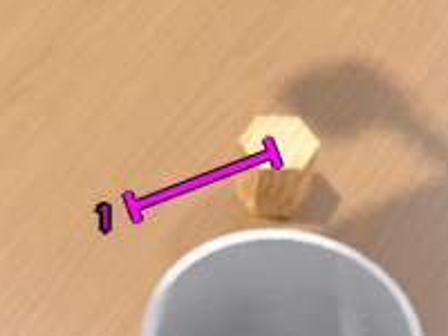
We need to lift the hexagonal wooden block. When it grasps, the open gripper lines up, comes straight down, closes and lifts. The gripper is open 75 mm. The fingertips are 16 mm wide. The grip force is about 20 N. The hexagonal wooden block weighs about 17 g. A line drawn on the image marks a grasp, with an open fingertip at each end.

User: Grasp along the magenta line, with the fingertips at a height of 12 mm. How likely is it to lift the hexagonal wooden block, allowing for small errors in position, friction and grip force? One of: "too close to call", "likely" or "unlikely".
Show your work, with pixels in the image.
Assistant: Open fingertips: [132, 207] and [272, 152]
Way in: a finger hits the hexagonal wooden block at [292, 131].
Answer: unlikely
